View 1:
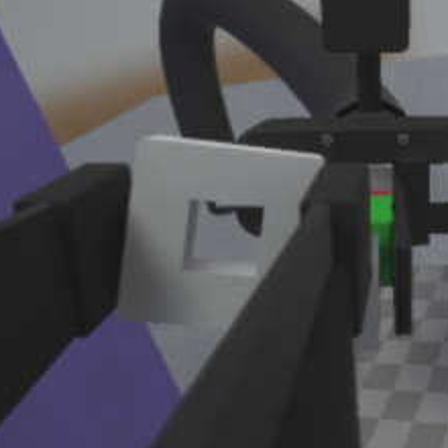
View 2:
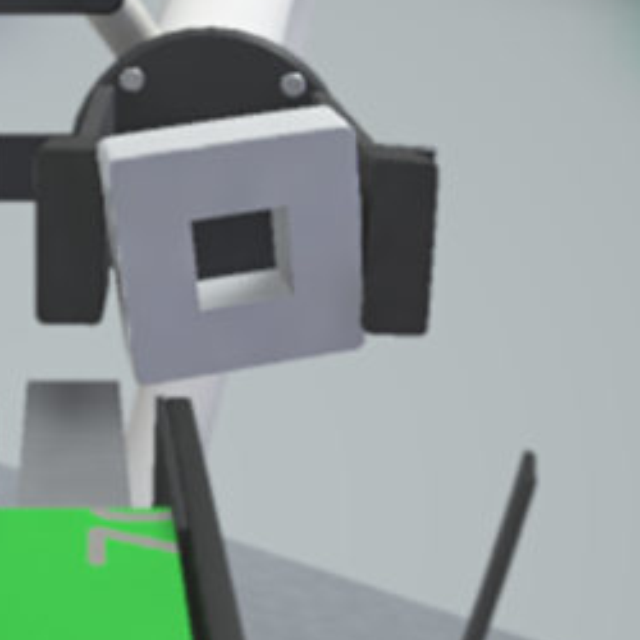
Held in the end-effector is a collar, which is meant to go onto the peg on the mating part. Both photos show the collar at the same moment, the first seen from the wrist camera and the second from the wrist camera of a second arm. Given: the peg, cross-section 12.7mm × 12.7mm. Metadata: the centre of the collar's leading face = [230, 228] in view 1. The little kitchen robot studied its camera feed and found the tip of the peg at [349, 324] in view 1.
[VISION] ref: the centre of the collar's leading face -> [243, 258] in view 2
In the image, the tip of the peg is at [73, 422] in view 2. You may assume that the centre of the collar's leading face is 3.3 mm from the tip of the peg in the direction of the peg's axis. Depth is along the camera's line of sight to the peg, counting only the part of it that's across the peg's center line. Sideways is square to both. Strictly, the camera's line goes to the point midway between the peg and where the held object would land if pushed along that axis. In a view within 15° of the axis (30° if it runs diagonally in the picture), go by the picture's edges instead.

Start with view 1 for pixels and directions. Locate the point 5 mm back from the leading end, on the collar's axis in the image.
[227, 233]
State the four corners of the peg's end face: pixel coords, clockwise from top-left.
[318, 297], [378, 295], [379, 350], [320, 352]
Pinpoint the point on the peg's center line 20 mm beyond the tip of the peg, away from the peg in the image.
[343, 372]
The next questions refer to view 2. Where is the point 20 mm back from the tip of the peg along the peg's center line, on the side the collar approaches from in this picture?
[72, 371]
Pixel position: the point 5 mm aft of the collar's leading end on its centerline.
[235, 245]
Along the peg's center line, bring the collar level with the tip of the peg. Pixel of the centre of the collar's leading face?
[246, 265]
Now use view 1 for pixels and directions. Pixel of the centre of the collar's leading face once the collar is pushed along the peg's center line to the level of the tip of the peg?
[234, 223]
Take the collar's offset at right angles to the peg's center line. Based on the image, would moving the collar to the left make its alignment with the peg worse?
Yes
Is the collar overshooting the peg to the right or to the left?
left
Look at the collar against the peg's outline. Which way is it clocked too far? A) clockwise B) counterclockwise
A
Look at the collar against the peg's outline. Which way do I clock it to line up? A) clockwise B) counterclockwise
B
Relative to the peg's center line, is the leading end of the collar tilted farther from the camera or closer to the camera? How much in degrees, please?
Farther, 7°
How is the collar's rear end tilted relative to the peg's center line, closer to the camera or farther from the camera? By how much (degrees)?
Closer, 7°
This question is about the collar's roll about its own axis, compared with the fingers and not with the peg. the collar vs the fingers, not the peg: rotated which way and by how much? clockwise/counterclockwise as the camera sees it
clockwise, 8°
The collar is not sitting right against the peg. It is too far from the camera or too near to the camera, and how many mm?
Too near to the camera, by 12.4 mm.
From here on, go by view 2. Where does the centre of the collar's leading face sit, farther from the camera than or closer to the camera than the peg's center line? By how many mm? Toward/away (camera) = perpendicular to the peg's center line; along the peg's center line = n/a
Closer, 17.9 mm
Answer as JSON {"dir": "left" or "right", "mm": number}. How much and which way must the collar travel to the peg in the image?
{"dir": "left", "mm": 27.3}
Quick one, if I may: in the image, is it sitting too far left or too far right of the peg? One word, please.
right
